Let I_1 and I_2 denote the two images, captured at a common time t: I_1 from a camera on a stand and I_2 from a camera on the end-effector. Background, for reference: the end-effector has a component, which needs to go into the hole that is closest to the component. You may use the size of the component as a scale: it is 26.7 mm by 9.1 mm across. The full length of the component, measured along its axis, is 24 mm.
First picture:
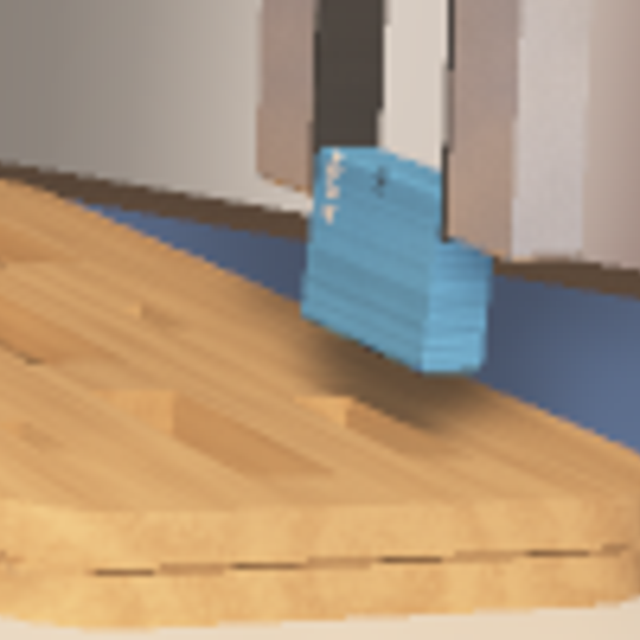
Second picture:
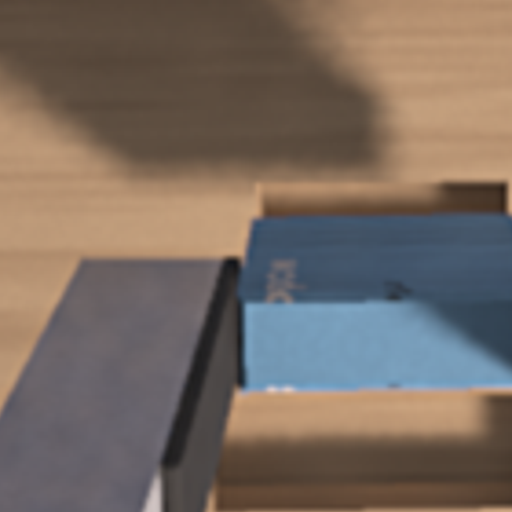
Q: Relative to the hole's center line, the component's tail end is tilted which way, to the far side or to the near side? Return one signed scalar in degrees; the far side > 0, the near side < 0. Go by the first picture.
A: 0

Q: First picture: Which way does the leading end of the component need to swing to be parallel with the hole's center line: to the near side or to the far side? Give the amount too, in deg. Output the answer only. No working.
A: 0 deg

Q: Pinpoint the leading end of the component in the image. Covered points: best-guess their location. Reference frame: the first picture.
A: [388, 346]

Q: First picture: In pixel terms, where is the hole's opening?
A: [378, 426]

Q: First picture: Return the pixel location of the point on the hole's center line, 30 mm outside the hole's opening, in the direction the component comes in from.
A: [402, 206]

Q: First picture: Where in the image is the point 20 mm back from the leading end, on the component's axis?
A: [404, 199]

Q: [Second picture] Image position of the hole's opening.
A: [383, 226]

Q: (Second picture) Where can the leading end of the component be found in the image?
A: [384, 256]

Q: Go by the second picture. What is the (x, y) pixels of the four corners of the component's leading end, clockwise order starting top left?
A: [259, 221], [507, 218], [506, 290], [261, 294]

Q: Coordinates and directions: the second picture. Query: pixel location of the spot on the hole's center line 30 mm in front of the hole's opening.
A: [386, 323]

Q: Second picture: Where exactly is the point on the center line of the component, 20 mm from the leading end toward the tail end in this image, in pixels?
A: [388, 326]

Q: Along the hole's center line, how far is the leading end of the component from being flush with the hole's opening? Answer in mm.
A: 11.0 mm

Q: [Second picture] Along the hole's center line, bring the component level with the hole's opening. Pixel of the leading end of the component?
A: [383, 224]

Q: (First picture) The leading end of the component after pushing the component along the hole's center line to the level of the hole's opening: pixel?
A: [379, 426]

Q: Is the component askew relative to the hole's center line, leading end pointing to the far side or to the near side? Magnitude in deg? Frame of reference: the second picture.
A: 0 deg
